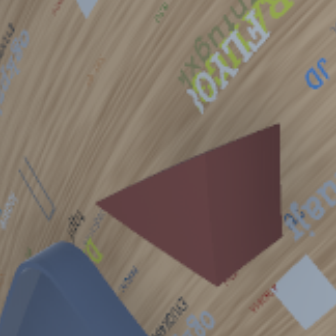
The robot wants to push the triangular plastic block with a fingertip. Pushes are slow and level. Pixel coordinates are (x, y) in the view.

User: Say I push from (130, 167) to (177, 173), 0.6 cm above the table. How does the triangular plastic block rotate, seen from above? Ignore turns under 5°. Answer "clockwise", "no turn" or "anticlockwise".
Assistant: no turn
